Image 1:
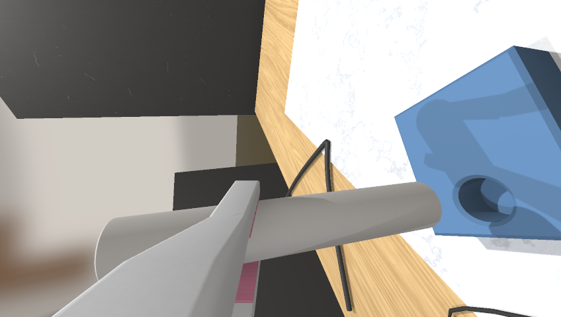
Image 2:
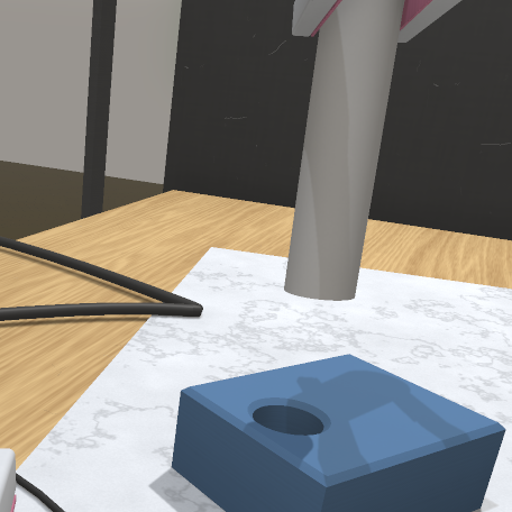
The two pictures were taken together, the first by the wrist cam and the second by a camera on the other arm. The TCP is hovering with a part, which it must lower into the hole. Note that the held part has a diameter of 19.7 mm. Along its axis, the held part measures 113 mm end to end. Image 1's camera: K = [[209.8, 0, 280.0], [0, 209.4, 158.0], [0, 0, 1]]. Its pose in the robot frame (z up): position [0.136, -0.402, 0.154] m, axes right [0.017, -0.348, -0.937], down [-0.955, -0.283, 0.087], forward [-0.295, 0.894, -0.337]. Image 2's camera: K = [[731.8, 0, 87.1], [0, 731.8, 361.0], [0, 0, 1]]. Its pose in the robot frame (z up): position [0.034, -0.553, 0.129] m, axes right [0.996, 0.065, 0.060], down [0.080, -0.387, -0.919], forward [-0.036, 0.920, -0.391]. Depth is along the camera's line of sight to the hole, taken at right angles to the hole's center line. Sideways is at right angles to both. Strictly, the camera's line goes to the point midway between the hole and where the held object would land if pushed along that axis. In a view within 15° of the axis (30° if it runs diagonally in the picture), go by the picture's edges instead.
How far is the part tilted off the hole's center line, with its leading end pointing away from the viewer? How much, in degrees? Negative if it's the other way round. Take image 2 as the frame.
-5
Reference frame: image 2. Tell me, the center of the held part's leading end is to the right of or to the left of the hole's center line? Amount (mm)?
right, 1.9 mm
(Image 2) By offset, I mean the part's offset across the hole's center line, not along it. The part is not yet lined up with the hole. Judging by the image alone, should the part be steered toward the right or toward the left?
Toward the left
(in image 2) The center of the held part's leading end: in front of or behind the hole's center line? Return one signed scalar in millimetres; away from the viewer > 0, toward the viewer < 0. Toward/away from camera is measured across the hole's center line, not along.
+3.9
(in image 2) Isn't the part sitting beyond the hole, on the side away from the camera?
Yes
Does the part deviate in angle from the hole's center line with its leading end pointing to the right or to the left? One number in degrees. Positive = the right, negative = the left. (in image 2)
+2
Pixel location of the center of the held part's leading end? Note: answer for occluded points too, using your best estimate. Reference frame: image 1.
(419, 204)
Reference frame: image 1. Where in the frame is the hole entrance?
(480, 200)
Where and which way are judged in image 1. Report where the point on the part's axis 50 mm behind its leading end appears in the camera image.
(311, 221)
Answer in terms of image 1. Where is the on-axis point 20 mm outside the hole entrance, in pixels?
(453, 207)
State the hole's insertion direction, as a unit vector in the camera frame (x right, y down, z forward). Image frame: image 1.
[0.94, -0.09, 0.34]
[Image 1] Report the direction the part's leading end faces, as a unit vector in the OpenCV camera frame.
[0.97, -0.07, 0.25]
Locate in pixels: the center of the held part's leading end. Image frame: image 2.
(318, 292)
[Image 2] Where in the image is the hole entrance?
(288, 415)
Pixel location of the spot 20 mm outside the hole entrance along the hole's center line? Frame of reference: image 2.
(300, 354)
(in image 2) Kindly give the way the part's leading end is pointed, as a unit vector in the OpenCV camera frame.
[-0.05, 0.95, 0.30]
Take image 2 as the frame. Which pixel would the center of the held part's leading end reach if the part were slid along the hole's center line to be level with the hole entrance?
(296, 411)
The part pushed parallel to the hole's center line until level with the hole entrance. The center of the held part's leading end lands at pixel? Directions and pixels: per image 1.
(474, 192)
